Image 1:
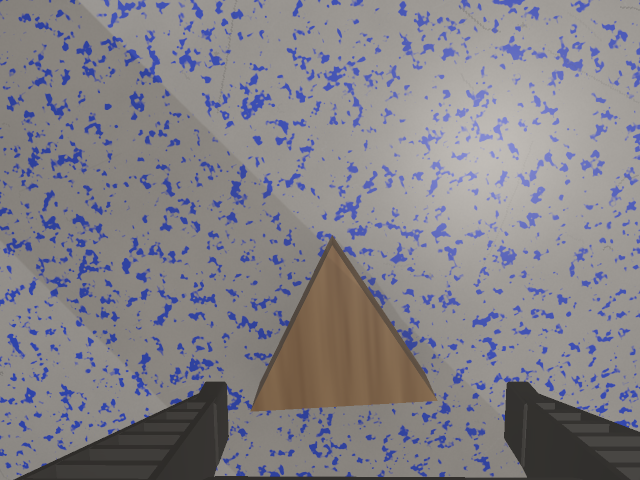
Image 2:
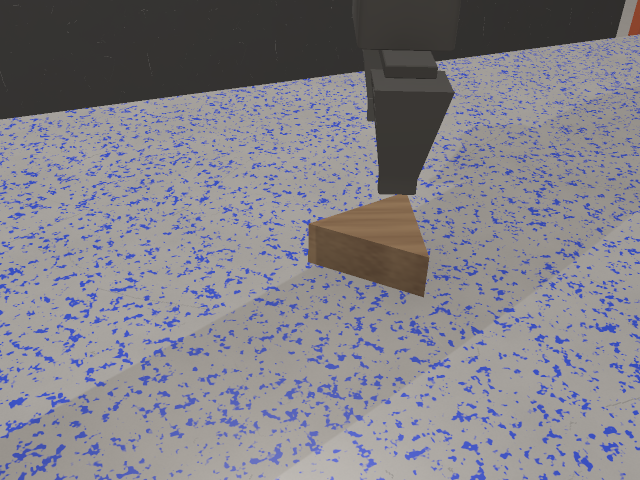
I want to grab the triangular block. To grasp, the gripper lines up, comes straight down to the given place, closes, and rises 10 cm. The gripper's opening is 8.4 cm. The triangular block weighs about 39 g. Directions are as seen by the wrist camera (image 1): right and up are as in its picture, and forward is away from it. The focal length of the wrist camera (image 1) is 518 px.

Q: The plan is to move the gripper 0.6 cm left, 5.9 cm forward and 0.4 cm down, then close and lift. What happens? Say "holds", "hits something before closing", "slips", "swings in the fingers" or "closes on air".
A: holds
